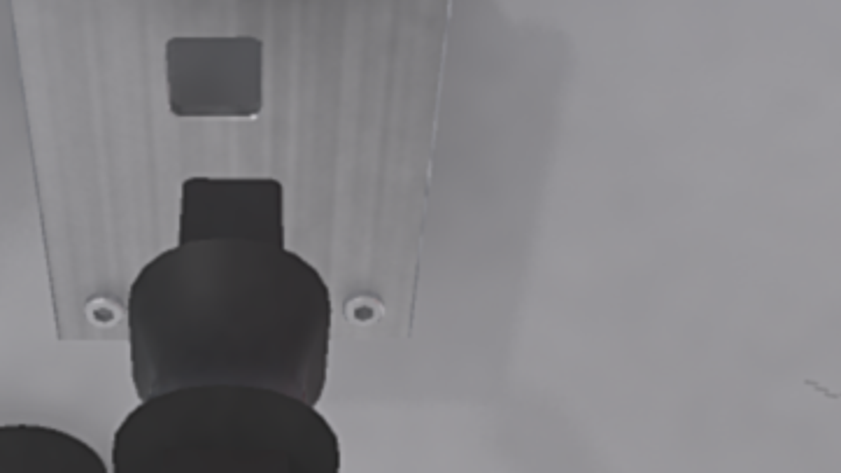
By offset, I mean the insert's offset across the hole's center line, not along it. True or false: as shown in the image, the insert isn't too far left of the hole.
True
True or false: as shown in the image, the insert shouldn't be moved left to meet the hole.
False
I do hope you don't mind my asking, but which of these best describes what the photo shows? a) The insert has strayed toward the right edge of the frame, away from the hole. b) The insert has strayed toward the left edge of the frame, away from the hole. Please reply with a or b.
a
